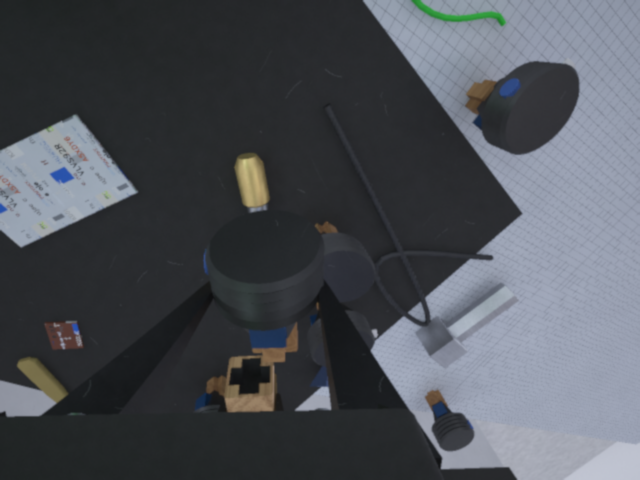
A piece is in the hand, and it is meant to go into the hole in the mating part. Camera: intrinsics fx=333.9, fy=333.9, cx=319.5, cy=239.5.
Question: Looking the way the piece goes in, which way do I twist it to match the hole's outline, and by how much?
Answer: Counterclockwise, 3°
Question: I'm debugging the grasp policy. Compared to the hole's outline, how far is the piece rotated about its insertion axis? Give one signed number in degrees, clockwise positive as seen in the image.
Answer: 3°
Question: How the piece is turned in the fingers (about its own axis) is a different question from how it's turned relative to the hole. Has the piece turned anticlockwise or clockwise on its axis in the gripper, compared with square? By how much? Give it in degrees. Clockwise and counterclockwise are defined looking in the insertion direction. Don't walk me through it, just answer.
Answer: 0 degrees
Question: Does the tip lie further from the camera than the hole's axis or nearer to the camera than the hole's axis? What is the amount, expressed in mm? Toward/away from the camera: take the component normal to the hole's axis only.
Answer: 8 mm nearer
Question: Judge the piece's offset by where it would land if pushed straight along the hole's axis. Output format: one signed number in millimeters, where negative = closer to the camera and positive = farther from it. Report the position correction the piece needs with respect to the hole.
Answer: 8
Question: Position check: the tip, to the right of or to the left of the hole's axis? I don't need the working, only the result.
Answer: Right
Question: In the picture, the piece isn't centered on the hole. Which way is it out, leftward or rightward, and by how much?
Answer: Rightward, 16 mm
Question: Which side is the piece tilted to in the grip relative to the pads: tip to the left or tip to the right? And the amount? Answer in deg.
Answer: 2 degrees right
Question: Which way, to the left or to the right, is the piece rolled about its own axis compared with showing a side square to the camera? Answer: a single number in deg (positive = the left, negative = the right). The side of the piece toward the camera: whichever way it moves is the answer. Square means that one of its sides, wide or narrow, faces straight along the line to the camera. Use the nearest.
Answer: 8
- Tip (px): [275, 344]
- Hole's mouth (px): [250, 375]
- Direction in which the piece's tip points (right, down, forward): [-0.01, 0.82, 0.57]
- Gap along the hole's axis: 36 mm
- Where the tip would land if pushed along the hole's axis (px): [277, 383]
